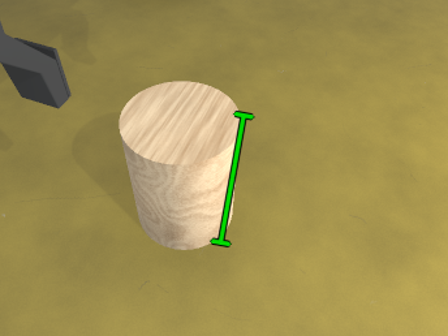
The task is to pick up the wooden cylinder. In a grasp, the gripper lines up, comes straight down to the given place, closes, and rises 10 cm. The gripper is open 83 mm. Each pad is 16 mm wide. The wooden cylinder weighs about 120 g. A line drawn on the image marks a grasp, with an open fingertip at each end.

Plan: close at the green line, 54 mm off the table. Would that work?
No
